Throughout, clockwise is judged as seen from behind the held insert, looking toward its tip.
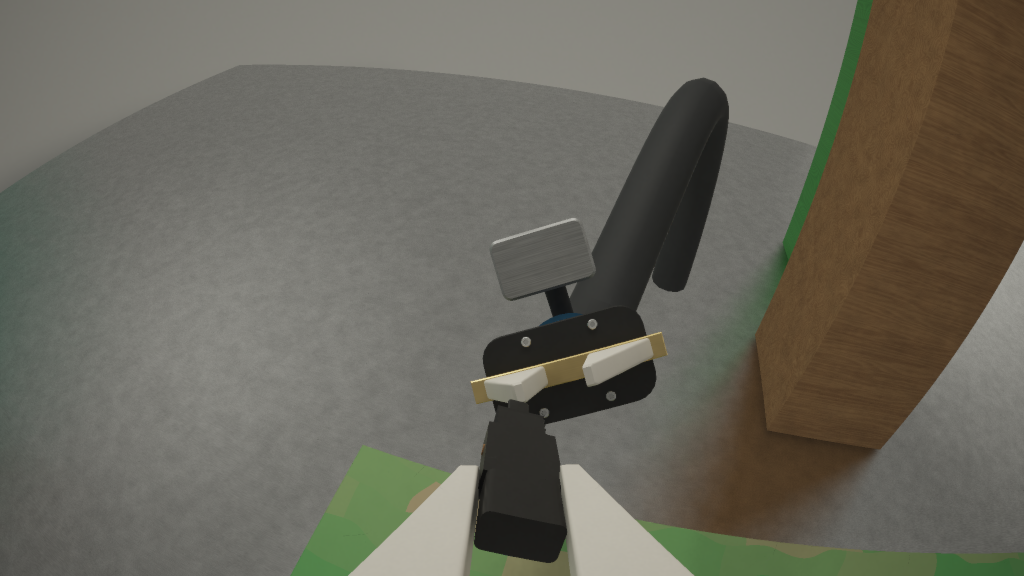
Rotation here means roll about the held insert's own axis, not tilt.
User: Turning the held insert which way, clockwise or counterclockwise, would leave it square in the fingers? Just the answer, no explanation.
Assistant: counterclockwise
